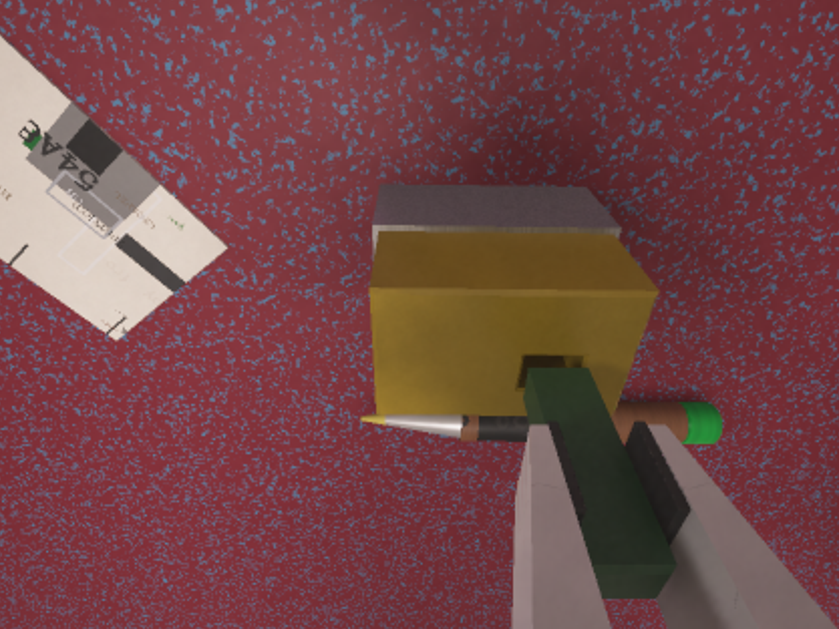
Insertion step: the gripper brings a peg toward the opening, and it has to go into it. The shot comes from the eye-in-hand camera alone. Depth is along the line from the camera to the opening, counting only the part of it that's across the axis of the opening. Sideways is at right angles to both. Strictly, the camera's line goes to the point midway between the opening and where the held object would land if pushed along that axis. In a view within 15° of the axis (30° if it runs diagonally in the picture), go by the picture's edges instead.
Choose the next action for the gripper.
It's lined up and straight, so guide it straight in.

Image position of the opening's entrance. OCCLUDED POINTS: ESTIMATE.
[551, 374]

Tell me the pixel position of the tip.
[553, 380]

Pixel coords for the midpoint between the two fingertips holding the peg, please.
[583, 457]

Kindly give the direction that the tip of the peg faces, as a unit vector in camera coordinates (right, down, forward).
[0.00, -0.60, 0.80]

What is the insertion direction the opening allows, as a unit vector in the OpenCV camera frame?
[0.00, -0.60, 0.80]

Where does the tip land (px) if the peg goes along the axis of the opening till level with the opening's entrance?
[551, 373]
